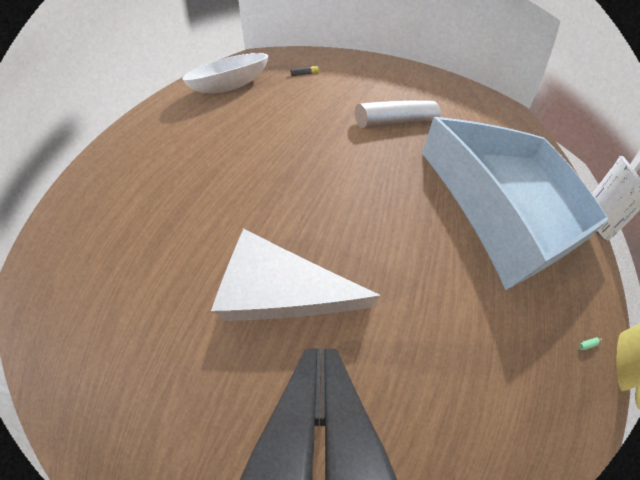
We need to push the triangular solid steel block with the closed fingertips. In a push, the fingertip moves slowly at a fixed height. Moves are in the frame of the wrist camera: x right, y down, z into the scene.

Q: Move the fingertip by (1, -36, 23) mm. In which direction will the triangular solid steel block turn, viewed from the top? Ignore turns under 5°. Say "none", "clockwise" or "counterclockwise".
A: counterclockwise

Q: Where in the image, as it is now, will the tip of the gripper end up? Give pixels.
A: (322, 269)

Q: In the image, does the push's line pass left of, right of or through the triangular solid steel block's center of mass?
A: Right of it
